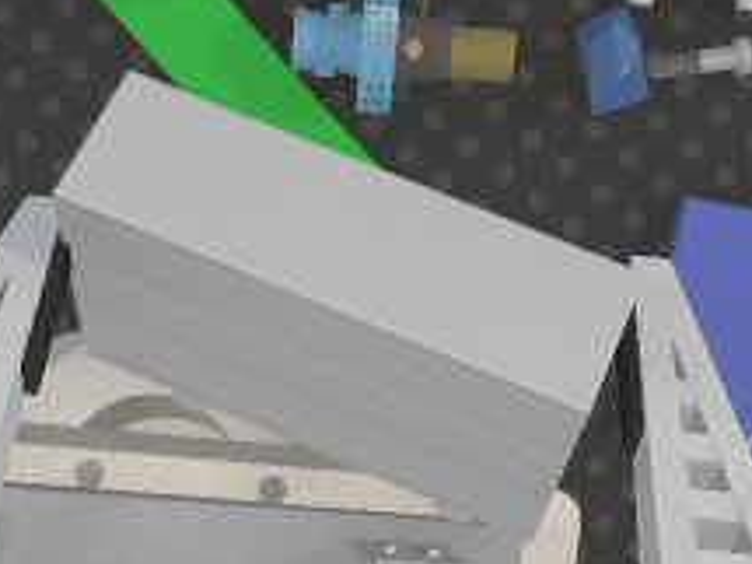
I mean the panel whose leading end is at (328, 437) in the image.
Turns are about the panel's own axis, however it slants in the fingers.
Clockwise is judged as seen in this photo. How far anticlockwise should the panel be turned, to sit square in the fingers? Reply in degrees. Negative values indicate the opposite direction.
19

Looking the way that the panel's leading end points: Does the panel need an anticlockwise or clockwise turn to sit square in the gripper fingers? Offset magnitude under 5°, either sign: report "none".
anticlockwise

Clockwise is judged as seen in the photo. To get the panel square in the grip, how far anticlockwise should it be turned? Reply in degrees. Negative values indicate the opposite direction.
19

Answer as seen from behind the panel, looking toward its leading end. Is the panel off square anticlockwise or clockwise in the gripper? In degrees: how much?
19° clockwise
